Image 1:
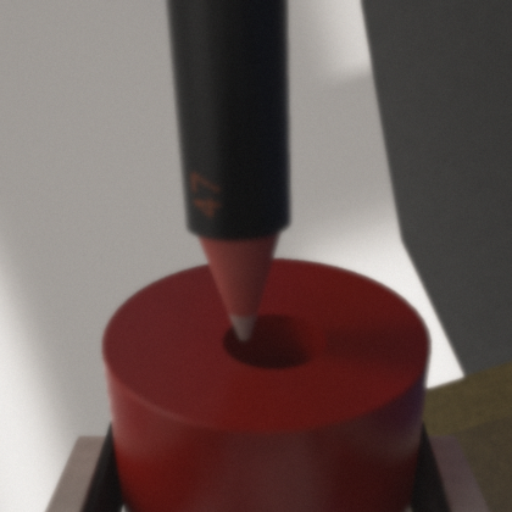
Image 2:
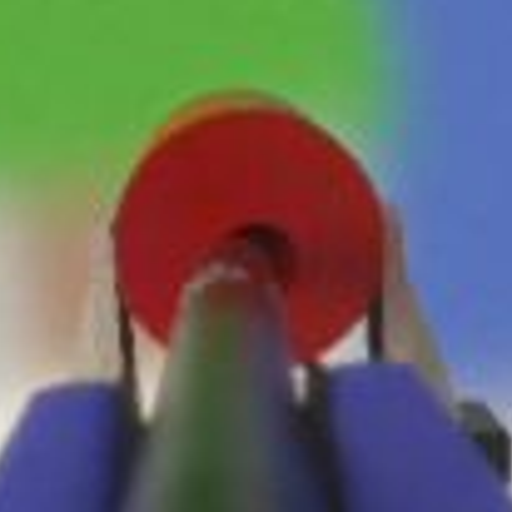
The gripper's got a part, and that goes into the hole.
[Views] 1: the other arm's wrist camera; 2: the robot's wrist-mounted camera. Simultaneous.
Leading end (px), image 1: [244, 337]
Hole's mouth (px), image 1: [274, 340]
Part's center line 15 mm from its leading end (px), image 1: [236, 185]
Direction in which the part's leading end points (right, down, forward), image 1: [0.03, 0.87, 0.49]
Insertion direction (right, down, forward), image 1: [0.00, 0.84, 0.55]
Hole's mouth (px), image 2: [256, 264]
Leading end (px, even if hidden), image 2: [232, 265]
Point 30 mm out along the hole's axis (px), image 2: [273, 330]
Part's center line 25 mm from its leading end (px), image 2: [231, 302]
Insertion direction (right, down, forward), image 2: [0.01, -0.33, 0.95]
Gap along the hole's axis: 0.2 mm
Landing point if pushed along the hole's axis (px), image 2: [232, 264]
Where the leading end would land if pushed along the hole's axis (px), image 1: [244, 339]
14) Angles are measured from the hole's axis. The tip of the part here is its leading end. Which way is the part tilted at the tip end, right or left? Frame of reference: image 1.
Right
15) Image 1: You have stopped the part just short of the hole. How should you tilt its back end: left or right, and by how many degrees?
Right, 2°
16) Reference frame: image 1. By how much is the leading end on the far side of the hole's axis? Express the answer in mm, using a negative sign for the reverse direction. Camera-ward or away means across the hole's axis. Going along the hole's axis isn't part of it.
0.2
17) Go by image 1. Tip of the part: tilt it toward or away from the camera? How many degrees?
Away, 4°
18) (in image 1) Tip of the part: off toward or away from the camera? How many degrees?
Toward, 4°
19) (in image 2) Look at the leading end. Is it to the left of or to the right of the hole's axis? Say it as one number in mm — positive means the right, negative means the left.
-2.8
